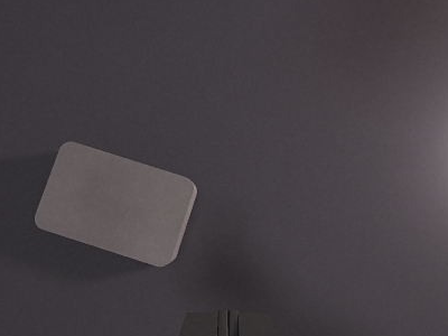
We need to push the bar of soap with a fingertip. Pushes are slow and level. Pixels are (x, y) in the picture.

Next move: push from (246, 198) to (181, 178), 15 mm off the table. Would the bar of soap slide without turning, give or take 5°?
No.
